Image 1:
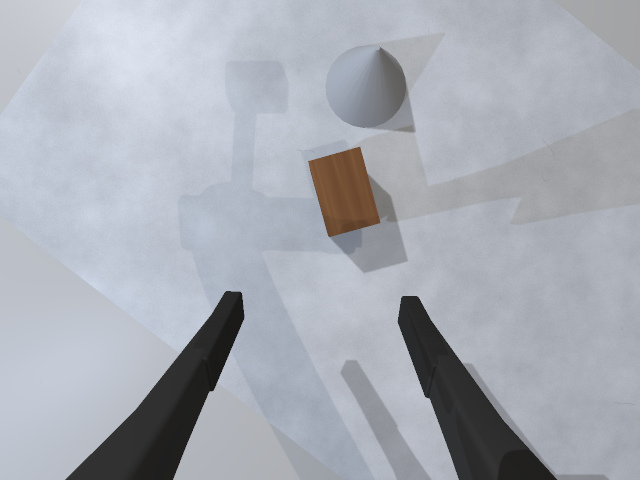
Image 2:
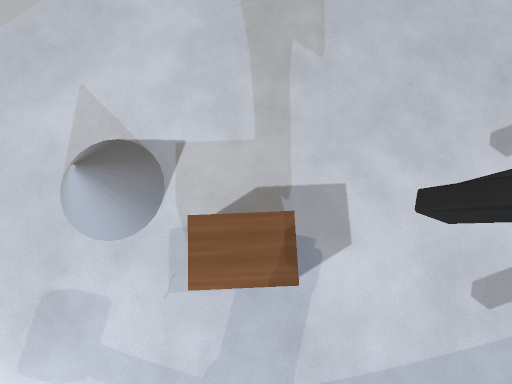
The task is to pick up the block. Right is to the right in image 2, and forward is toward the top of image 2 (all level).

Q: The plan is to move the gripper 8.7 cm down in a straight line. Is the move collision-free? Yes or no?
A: No
